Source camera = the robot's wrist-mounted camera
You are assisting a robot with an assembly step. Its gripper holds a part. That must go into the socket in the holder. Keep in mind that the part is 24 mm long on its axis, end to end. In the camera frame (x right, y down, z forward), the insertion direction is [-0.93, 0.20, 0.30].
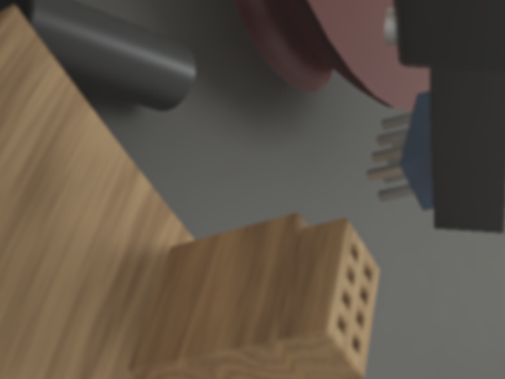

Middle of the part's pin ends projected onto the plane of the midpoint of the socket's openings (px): (377, 160)
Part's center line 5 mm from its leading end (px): (405, 153)
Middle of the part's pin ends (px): (381, 159)

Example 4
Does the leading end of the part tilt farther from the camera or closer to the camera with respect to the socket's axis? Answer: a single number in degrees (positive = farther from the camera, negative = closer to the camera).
+2

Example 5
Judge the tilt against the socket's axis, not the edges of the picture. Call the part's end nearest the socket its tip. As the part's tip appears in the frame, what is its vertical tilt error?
Tip tilted up
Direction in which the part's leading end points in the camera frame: [-0.93, 0.17, 0.33]

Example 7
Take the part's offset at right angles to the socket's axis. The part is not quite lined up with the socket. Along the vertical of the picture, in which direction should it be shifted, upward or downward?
Downward

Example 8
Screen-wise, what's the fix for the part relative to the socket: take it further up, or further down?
Take it further down on the screen.
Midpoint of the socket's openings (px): (355, 296)
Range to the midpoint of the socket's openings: 13.9 cm
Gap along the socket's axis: 0.8 mm

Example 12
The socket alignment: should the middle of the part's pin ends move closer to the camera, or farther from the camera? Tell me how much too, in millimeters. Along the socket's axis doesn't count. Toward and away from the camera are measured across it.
24.3 mm closer

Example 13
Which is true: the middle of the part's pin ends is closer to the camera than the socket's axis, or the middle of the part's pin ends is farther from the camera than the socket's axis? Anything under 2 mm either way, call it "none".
Farther

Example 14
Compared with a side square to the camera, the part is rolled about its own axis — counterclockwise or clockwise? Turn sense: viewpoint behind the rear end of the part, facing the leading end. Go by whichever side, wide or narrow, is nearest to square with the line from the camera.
Counterclockwise
